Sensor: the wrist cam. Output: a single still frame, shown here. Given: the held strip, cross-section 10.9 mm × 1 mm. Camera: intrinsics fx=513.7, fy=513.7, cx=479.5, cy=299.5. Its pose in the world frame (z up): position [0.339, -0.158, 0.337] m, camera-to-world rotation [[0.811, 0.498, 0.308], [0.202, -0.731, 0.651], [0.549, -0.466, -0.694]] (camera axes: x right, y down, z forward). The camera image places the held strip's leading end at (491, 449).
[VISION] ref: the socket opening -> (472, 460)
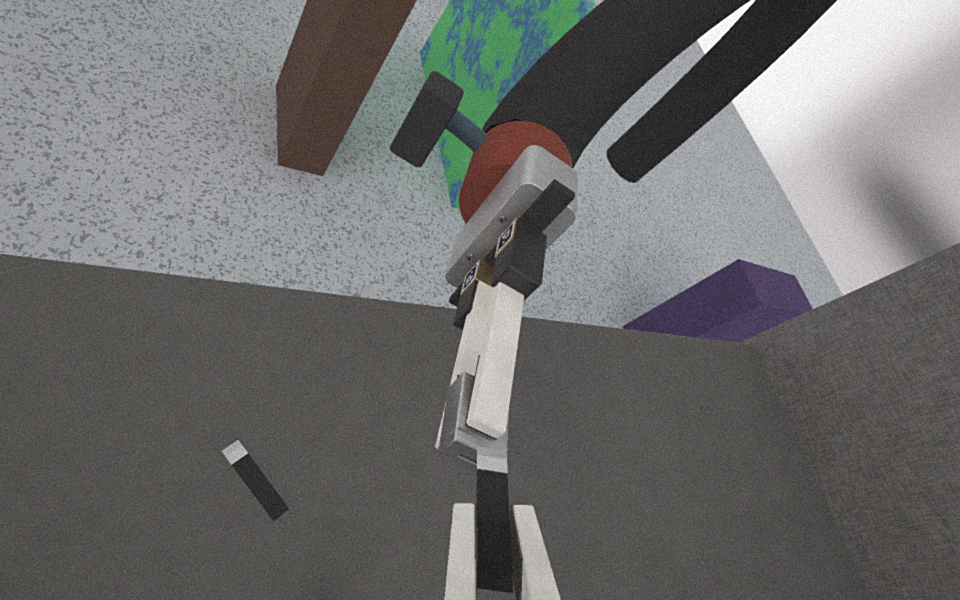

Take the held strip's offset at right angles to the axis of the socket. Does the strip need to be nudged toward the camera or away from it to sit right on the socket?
Away from it
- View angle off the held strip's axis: 48°
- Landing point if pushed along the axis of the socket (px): (492, 443)
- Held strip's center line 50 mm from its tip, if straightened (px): (482, 592)

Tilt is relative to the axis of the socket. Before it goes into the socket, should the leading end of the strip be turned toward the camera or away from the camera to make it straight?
toward

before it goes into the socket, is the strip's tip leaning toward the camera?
no

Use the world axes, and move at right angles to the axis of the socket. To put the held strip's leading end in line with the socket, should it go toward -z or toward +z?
-z

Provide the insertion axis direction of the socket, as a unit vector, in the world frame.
[0.00, 0.97, -0.23]
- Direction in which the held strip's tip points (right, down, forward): [0.01, -0.52, 0.85]

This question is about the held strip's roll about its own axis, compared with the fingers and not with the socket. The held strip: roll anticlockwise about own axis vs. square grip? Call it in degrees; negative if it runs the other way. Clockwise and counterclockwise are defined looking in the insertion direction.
-11

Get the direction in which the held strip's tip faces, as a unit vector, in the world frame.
[0.01, 0.94, -0.34]
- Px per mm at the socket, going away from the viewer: 1.6
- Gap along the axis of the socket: 2.6 mm

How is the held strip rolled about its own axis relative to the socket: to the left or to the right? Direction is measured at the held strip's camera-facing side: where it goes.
Left

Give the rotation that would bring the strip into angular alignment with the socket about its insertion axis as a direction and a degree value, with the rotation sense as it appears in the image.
clockwise 20 deg

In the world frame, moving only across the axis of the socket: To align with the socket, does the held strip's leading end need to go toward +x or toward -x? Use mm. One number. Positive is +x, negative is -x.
0.4

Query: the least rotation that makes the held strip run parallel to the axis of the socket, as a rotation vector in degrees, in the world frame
[7, 0, 0]
